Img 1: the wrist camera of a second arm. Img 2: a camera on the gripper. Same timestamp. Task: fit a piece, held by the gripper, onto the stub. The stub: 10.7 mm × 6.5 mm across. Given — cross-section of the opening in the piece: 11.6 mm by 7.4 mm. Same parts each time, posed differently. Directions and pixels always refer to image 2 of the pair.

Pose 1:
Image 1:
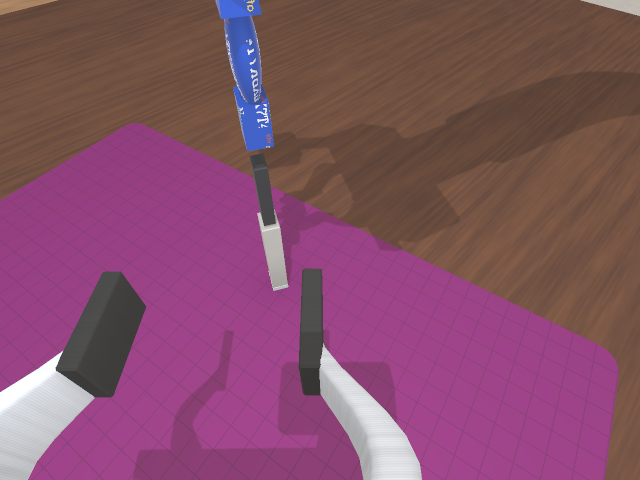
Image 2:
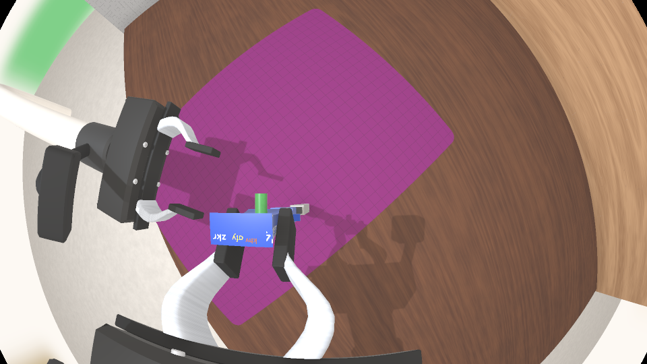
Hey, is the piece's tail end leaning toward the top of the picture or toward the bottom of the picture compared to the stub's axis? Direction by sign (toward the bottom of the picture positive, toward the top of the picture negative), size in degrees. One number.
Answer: 0

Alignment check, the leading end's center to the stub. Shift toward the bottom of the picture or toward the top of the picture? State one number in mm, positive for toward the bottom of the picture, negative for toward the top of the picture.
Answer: -1.2

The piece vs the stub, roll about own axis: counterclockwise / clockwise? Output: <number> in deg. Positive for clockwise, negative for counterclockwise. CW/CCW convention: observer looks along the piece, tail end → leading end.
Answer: 0

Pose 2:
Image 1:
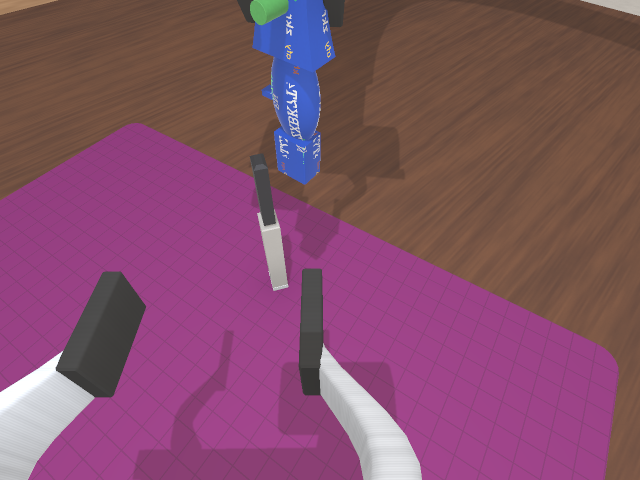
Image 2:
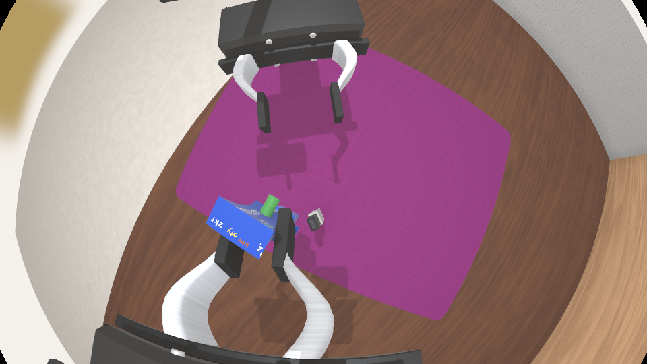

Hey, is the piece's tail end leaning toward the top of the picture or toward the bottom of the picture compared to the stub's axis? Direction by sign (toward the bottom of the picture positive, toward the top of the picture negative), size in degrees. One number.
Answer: -2

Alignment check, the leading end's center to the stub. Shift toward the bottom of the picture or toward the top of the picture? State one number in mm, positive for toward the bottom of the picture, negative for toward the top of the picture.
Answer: 5.5

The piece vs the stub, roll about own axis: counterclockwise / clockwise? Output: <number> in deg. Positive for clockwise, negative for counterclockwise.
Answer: -37

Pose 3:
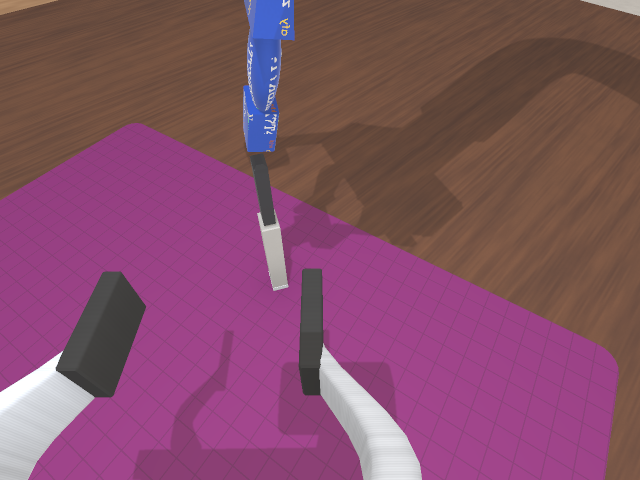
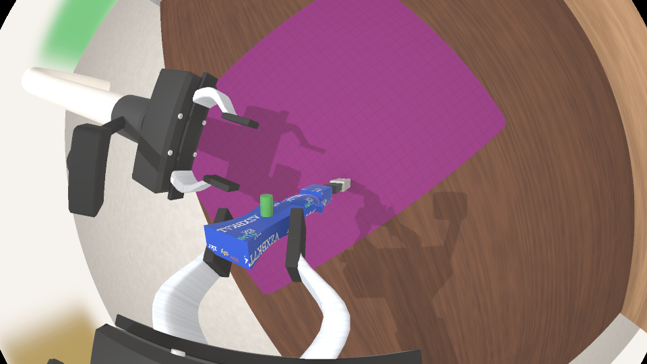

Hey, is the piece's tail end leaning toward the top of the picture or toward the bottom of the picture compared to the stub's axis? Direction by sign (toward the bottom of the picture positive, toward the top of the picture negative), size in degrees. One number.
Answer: 8

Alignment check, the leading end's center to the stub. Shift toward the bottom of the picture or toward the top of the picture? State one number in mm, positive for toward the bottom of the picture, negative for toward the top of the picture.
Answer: -1.3

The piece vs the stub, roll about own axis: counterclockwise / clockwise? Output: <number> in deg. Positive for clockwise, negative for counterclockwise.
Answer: 3

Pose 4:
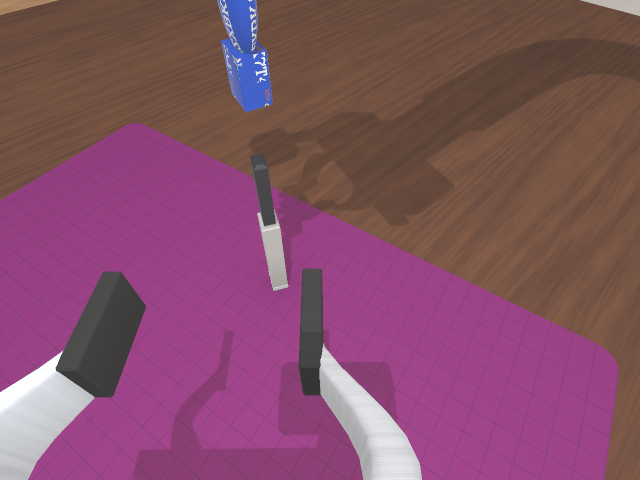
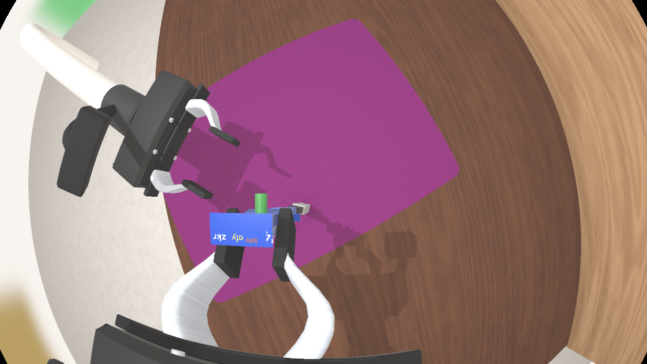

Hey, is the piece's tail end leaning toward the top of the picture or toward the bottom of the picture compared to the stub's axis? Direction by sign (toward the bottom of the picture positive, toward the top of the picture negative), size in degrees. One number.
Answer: 0

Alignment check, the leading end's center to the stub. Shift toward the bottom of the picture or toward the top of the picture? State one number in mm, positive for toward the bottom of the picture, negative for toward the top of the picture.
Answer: -1.6

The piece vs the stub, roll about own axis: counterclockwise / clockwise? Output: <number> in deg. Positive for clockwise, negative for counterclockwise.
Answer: -12

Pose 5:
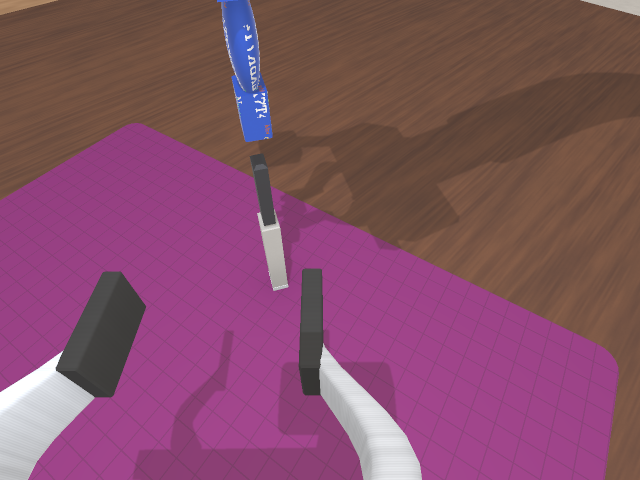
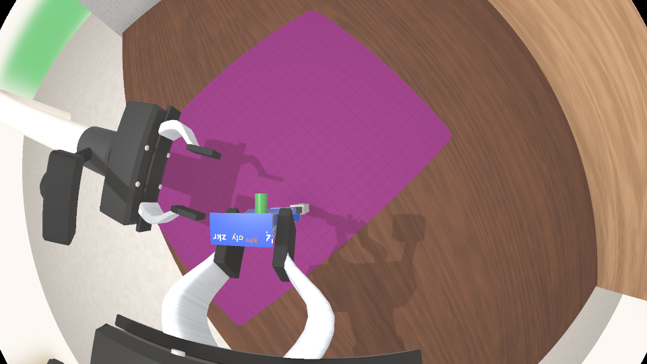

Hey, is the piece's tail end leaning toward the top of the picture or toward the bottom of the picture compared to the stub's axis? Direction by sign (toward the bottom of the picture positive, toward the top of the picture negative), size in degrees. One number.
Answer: 0

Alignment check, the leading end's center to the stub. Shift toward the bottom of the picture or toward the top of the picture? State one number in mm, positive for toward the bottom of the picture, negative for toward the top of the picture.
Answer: -1.3

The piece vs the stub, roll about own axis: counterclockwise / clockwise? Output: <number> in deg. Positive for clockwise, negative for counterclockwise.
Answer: 1
